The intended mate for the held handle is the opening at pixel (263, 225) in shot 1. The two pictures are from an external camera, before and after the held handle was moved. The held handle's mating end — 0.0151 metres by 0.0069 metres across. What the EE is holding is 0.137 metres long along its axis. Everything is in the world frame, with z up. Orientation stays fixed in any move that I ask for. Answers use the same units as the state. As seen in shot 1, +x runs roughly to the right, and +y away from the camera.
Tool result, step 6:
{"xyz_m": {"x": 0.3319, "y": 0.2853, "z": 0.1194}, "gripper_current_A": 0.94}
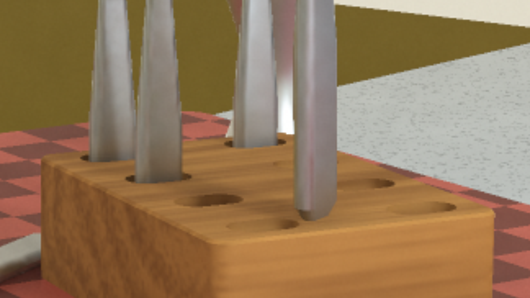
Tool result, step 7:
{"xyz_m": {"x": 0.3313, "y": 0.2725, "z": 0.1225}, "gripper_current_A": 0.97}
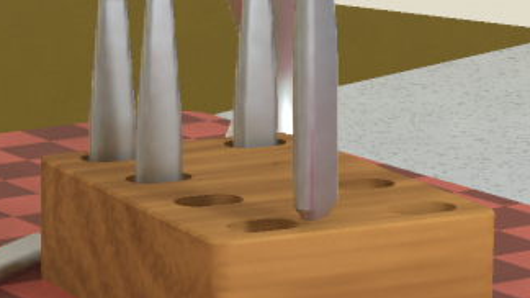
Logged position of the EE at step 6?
{"x": 0.3319, "y": 0.2853, "z": 0.1194}

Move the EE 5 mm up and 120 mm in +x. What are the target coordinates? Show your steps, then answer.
Now at {"x": 0.3313, "y": 0.2725, "z": 0.1225}
Move by {"x": 0.1200, "y": 0.0000, "z": 0.0050}
x: 0.3313 + 0.1200 = 0.4513
y: 0.2725 + 0.0000 = 0.2725
z: 0.1225 + 0.0050 = 0.1275
Answer: {"x": 0.4513, "y": 0.2725, "z": 0.1275}
